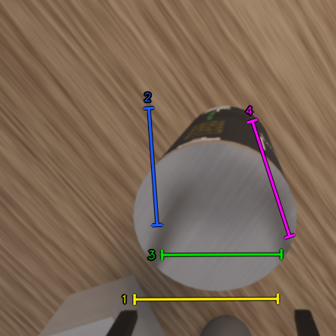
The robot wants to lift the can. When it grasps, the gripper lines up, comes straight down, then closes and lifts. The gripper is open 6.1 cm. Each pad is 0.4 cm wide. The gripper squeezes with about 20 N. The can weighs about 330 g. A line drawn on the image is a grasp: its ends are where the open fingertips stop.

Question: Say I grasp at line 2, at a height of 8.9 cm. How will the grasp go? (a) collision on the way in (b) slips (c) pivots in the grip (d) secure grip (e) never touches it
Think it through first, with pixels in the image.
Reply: Open fingertips: [157, 225] and [148, 108]
Way in: clear.
The fingers overlap it by 3.3 cm from their tips.
They meet a corner or a slope.
That's too steep for friction to hold.
Answer: b
